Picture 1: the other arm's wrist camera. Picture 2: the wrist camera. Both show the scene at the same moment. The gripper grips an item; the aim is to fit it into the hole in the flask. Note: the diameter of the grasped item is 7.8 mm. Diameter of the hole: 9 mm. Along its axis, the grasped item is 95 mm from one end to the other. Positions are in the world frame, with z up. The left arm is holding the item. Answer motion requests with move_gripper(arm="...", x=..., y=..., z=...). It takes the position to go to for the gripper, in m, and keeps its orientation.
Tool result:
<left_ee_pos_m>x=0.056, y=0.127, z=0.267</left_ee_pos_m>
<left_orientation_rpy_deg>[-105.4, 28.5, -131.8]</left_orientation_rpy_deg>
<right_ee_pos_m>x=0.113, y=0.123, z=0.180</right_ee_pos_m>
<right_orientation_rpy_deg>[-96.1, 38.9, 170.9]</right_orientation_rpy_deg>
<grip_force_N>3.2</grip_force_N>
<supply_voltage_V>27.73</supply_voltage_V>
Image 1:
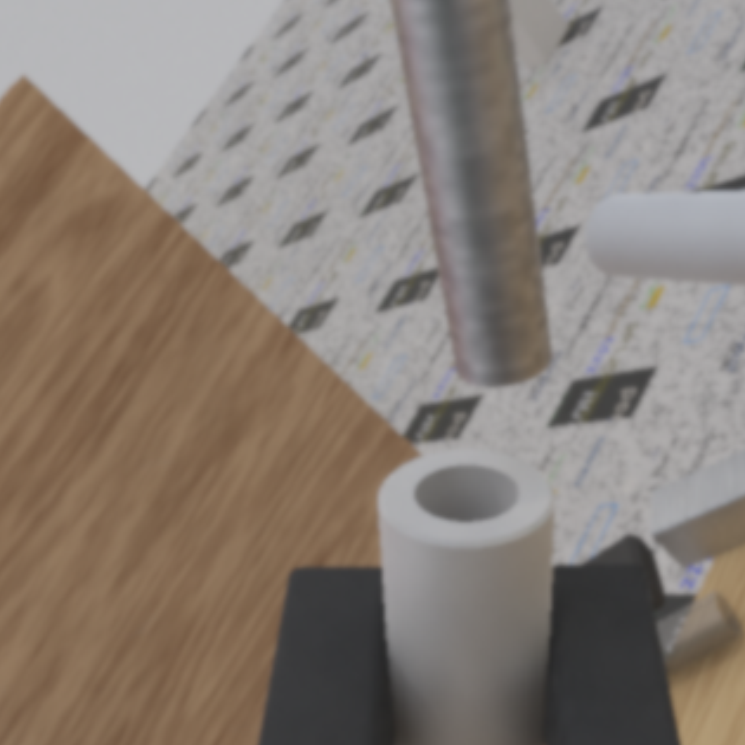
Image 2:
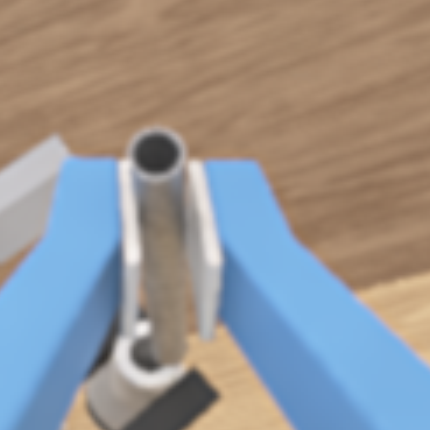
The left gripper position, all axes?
x=0.056, y=0.127, z=0.267

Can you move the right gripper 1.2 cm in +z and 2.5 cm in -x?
move_gripper(arm="right", x=0.088, y=0.123, z=0.192)

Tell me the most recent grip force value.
3.2 N
